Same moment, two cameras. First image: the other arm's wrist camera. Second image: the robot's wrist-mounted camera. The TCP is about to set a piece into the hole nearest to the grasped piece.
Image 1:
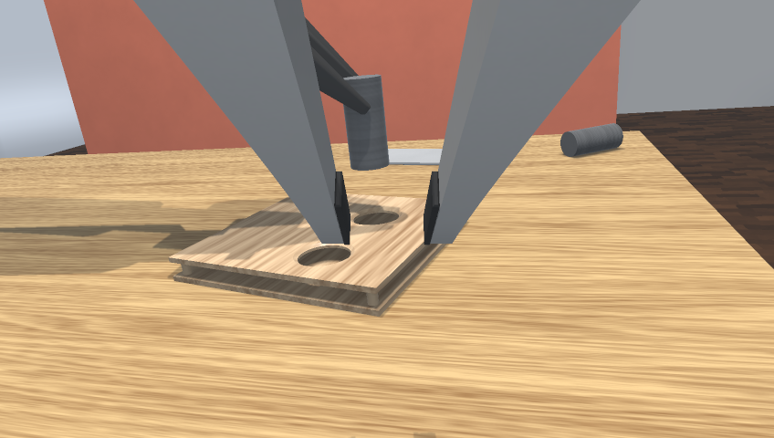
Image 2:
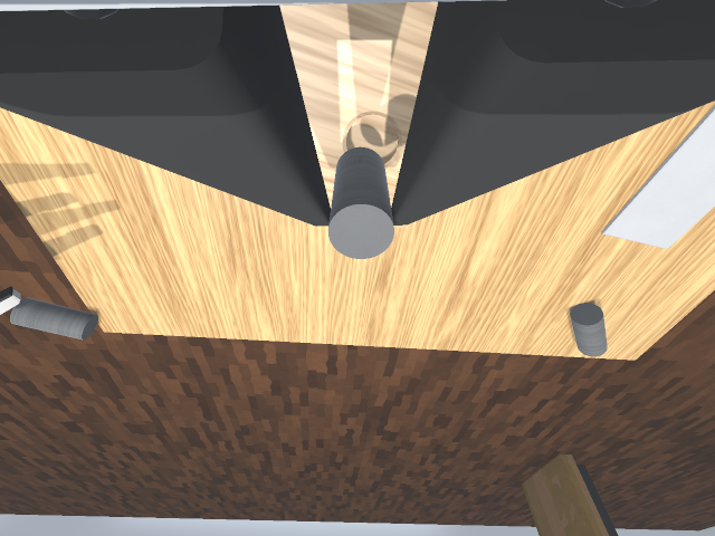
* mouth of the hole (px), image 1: (375, 215)
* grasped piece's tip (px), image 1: (370, 165)
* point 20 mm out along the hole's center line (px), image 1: (372, 183)
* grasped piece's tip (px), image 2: (360, 171)
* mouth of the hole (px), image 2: (372, 143)
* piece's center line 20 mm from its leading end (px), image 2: (360, 193)
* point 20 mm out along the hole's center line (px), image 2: (373, 158)
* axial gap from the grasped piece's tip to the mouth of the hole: 31.9 mm
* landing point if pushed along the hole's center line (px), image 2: (360, 145)
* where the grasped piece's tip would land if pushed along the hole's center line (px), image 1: (375, 219)
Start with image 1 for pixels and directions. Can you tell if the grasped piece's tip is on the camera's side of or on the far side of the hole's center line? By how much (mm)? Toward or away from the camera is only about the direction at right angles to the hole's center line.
6.3 mm to the camera's side
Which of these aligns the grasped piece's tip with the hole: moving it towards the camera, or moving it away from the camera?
away
